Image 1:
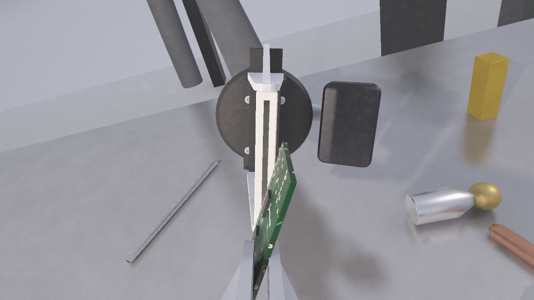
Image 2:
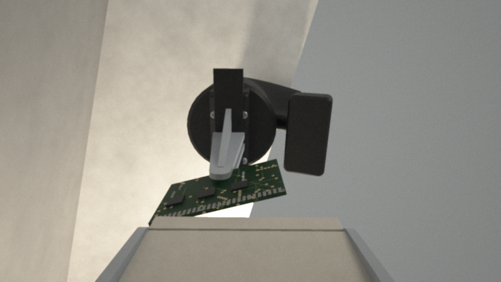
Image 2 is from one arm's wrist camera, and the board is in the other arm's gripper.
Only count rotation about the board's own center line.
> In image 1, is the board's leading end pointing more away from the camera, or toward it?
away

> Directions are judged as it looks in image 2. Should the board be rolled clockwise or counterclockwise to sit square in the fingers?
clockwise

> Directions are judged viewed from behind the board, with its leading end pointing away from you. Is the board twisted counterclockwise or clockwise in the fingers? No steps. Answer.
clockwise

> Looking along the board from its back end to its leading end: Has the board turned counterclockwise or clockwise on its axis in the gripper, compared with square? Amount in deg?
clockwise, 15°
